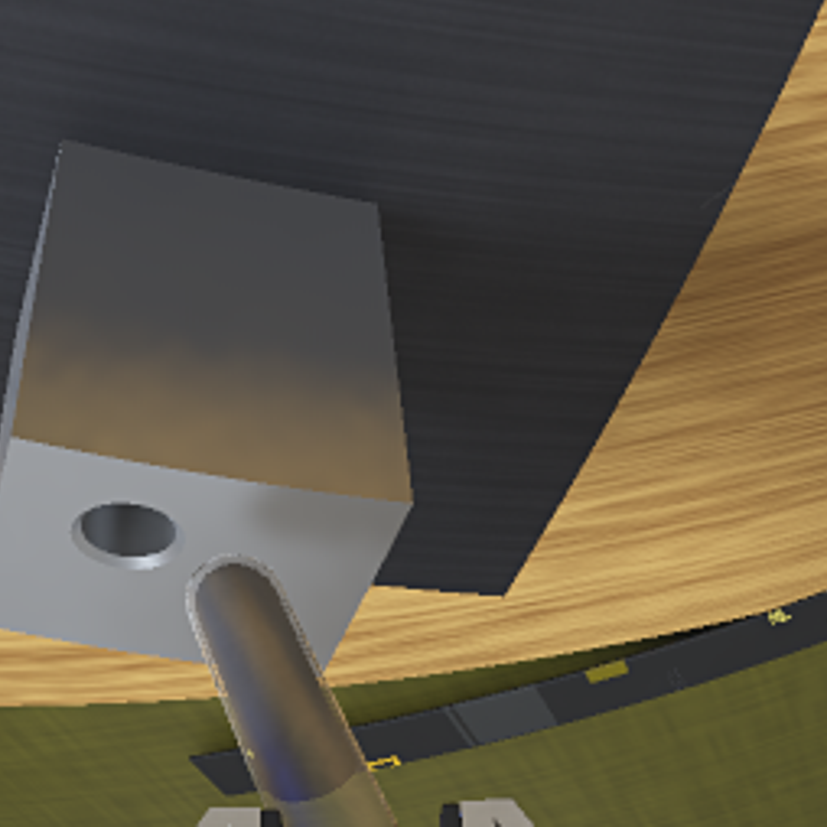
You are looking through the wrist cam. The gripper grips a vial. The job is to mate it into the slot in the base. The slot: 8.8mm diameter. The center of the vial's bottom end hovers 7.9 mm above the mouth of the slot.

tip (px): (221, 568)
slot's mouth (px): (127, 537)
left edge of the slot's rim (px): (79, 533)
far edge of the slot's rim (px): (127, 563)
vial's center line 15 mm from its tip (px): (274, 692)
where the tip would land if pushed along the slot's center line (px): (222, 501)
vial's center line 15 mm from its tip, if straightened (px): (221, 708)
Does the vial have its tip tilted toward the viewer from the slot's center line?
no
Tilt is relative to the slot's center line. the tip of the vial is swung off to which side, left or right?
left
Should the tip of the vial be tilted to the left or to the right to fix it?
The tip should be tilted to the right.
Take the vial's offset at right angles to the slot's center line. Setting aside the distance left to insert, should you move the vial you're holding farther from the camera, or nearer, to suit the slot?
Farther
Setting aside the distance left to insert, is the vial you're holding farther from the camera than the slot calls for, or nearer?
Nearer
